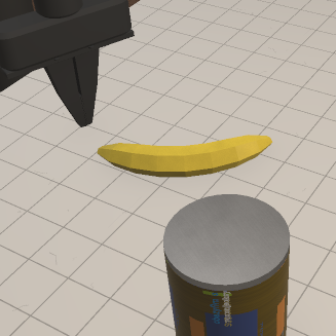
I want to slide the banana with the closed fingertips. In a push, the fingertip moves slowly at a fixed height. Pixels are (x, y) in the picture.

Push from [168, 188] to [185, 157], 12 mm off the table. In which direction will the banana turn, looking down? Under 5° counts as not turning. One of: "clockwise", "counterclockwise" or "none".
none
